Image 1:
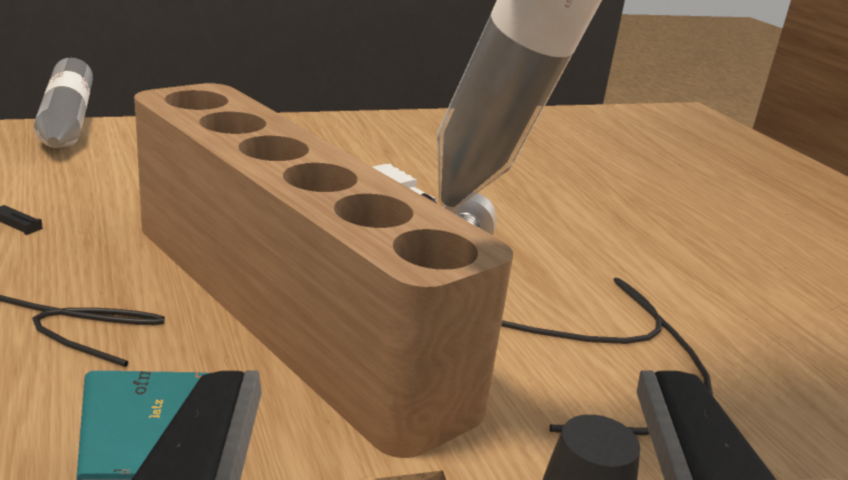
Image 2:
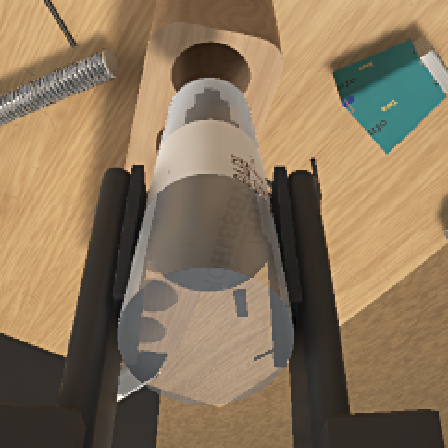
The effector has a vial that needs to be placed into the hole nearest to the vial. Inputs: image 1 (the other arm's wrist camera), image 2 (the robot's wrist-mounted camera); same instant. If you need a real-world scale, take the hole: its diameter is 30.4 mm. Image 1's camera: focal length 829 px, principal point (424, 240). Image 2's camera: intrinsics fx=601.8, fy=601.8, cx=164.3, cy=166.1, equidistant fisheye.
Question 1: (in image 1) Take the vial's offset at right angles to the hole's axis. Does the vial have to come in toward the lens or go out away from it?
out
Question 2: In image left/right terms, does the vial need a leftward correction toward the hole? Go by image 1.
Yes
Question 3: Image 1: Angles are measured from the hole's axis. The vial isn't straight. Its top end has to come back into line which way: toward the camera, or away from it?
away
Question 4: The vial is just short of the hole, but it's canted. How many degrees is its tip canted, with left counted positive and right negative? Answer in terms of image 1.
+16°
